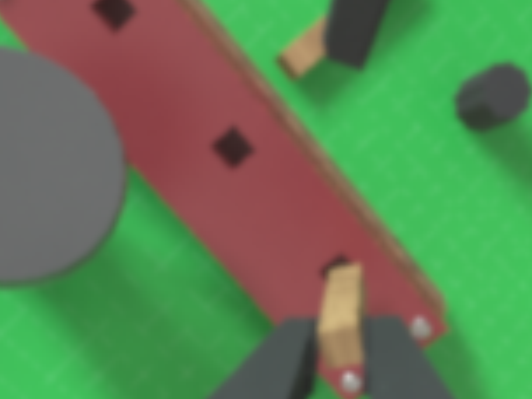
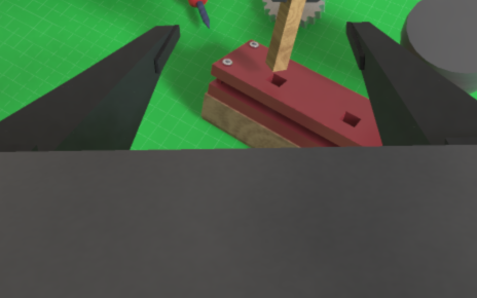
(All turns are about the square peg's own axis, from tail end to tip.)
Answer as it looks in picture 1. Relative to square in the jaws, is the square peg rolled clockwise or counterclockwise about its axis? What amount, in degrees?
10 degrees counterclockwise
